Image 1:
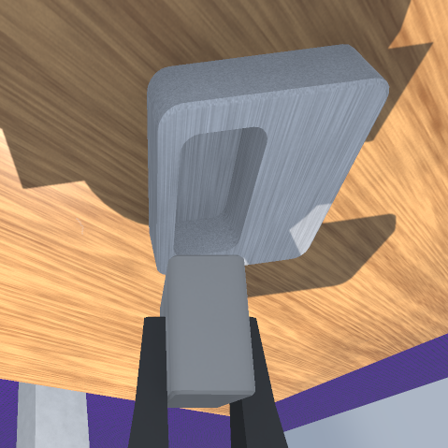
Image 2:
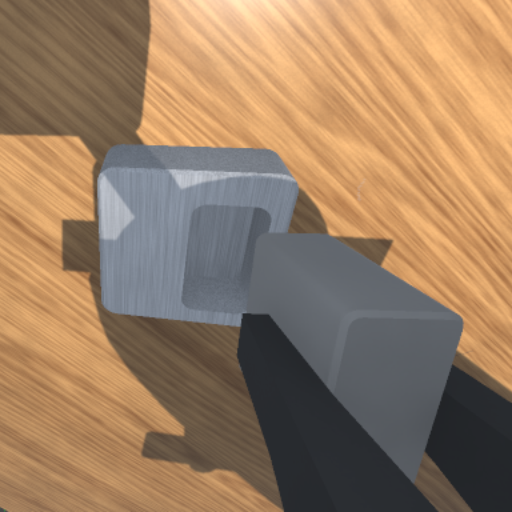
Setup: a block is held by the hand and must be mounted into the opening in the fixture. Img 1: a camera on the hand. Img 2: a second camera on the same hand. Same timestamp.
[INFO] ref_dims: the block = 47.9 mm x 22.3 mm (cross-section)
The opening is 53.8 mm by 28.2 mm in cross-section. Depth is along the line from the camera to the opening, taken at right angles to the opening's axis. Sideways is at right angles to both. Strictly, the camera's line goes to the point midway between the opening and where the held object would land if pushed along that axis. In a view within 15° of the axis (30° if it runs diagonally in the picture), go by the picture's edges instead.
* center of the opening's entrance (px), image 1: (213, 203)
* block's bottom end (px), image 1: (194, 286)
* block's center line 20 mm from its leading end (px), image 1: (197, 341)
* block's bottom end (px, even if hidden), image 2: (282, 305)
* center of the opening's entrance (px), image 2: (222, 263)
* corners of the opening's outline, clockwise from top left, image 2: (192, 203), (274, 208), (248, 315), (180, 308)
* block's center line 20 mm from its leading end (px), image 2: (320, 350)
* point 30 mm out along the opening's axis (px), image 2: (234, 325)
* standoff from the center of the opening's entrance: 29.4 mm
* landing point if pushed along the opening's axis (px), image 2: (260, 245)
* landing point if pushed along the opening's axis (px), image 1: (178, 228)
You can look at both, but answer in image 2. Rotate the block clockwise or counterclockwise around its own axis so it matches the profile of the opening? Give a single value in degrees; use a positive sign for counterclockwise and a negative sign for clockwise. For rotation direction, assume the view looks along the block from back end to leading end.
+1
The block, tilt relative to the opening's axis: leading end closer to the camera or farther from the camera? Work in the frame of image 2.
farther
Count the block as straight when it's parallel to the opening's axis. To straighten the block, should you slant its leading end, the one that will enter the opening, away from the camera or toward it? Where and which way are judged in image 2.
toward
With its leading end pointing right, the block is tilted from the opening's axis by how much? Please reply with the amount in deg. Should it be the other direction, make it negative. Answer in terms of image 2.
-13
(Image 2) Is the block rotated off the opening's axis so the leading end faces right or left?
left
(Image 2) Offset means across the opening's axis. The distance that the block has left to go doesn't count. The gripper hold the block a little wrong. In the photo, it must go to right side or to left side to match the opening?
Left side
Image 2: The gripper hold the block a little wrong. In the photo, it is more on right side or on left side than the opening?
Right side
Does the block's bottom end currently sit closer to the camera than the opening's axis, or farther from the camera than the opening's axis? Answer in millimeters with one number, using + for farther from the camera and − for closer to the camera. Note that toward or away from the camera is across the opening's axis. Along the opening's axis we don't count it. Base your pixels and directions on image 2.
-5.0
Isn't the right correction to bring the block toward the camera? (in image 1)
Yes
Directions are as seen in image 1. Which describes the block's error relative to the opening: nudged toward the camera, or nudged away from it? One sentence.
It's nudged away from the camera.
